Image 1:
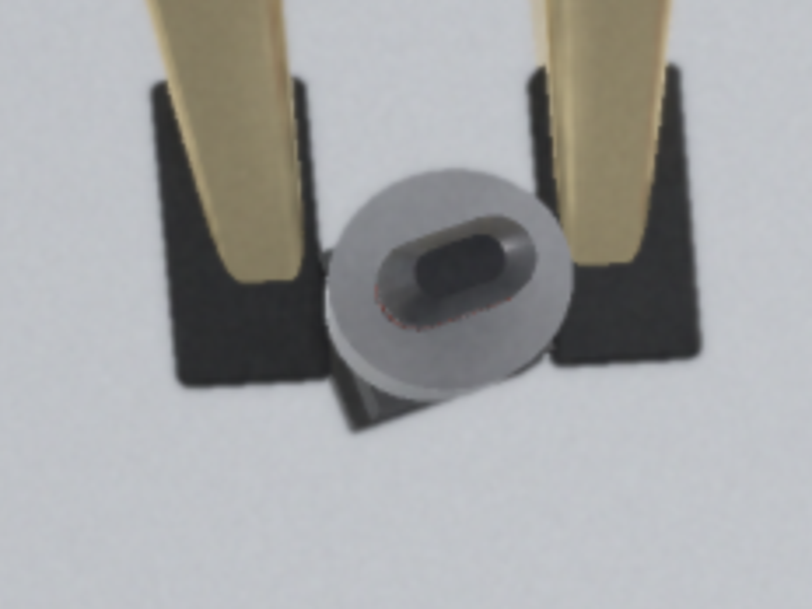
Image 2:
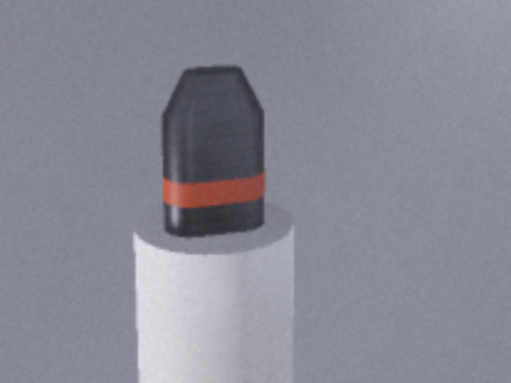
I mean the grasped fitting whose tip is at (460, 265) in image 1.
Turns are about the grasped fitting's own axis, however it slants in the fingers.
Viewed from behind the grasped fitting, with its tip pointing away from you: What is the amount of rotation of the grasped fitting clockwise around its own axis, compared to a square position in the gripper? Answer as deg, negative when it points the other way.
17
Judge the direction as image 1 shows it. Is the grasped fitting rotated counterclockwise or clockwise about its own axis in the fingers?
Counterclockwise
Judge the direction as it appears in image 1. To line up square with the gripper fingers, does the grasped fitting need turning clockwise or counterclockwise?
Clockwise
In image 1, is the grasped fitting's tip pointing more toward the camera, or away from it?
Toward
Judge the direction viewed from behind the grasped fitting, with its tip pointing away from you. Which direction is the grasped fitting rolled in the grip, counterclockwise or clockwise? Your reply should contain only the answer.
Clockwise
